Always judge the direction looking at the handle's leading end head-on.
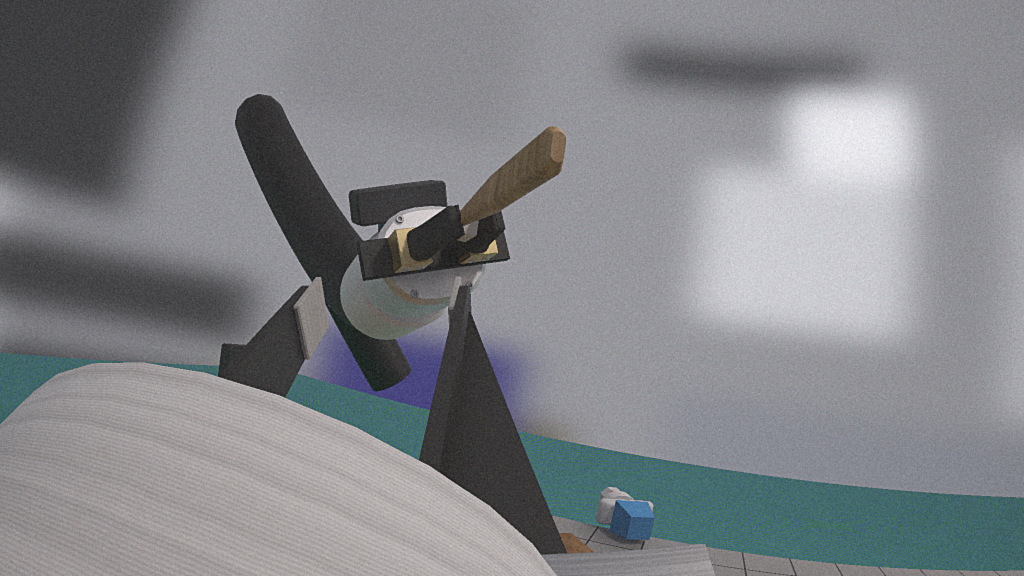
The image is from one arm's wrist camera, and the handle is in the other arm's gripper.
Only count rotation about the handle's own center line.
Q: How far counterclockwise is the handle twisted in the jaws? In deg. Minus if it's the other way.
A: -19.1
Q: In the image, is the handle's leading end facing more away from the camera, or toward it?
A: Toward
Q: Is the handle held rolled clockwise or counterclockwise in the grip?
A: Clockwise
